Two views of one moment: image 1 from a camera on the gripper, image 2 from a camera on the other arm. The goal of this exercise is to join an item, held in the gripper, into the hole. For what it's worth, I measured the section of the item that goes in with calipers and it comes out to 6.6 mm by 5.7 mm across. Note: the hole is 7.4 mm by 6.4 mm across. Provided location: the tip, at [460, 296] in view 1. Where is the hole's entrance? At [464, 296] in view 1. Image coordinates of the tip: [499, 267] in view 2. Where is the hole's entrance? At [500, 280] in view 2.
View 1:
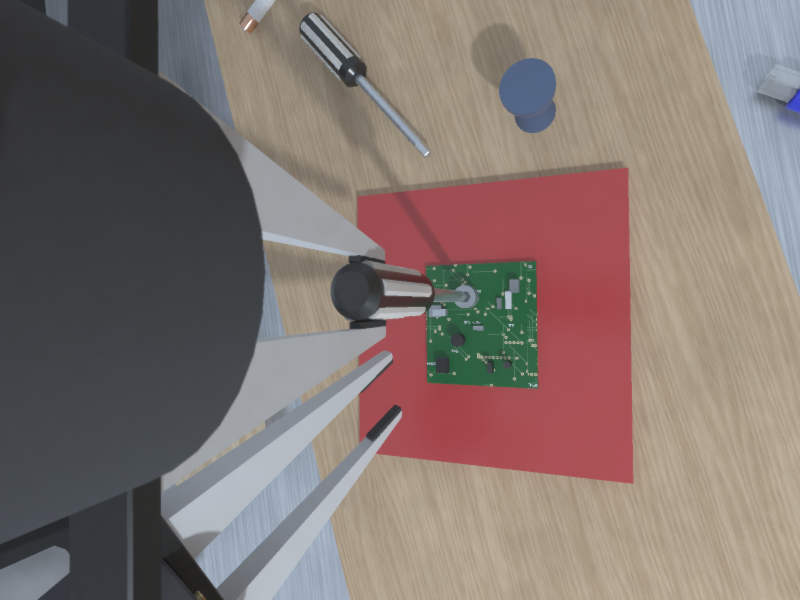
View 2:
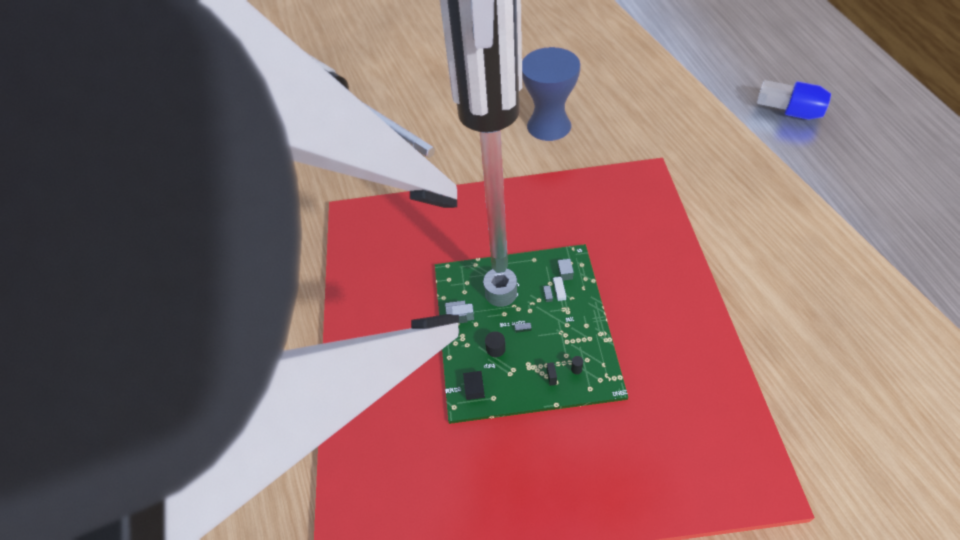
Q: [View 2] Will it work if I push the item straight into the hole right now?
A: Yes. It's lined up and straight, so slide it straight in.
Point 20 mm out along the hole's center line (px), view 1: [455, 296]
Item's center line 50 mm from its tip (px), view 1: [434, 295]
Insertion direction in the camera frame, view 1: [0.37, 0.01, 0.93]
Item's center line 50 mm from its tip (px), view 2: [493, 178]
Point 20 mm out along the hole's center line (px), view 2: [497, 250]
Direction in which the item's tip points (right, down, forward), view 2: [0.07, 0.60, 0.80]
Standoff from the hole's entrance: 9.1 mm
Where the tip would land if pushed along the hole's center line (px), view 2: [500, 280]
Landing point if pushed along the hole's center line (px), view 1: [464, 296]
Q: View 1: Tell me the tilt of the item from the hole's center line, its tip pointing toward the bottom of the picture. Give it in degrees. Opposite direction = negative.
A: 0
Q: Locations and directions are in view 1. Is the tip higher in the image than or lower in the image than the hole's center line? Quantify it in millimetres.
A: 0.0 mm
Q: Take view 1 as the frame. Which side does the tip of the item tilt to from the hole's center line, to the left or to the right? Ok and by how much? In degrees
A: 0°
